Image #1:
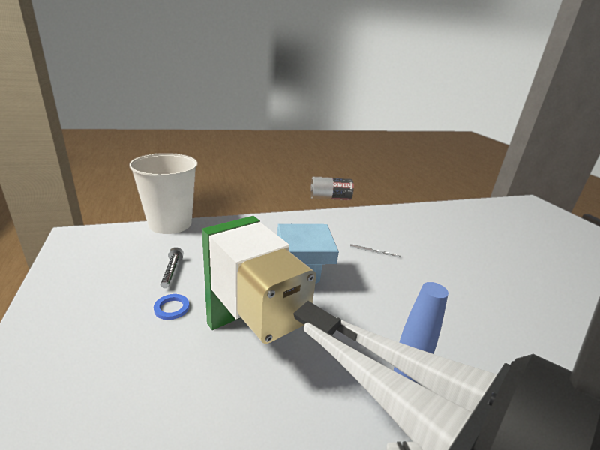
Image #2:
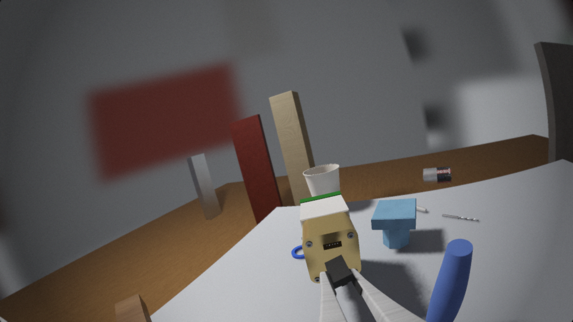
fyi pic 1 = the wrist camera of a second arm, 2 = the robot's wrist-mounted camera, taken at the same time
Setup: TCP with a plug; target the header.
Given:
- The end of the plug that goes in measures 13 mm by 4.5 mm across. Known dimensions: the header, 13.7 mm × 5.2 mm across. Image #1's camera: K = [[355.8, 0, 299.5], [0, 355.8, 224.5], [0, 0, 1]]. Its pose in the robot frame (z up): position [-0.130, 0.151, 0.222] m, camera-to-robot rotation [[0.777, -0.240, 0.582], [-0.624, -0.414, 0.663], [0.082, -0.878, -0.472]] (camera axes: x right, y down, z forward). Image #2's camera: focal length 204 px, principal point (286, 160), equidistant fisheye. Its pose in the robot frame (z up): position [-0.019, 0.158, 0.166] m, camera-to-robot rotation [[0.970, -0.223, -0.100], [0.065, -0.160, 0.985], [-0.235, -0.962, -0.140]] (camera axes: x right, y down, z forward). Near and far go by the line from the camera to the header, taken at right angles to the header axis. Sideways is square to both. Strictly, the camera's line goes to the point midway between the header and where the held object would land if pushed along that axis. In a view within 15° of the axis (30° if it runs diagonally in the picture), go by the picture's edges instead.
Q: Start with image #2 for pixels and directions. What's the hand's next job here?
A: Swing the plug's back end 6.0° to the left and 6.0° further from the camera, pivoting on its leading end. Turn it 14.1° clockwise, as seen from its back end. Shift the plug 1 mm to the right and 5 mm nearer to the camera. Then push it straight in.
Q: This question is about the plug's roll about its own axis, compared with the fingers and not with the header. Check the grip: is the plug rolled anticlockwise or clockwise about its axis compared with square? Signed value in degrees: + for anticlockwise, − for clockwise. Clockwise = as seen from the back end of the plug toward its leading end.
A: 27.8
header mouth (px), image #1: (291, 291)
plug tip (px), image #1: (301, 309)
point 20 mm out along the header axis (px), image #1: (312, 309)
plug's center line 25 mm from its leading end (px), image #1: (331, 328)
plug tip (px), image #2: (334, 260)
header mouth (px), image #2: (332, 245)
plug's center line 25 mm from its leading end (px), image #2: (342, 280)
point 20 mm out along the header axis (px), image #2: (336, 261)
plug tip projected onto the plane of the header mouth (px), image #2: (332, 251)
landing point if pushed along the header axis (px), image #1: (289, 298)
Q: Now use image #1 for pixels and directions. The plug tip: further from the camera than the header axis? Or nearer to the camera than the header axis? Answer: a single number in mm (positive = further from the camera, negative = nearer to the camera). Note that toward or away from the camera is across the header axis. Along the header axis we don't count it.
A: 4
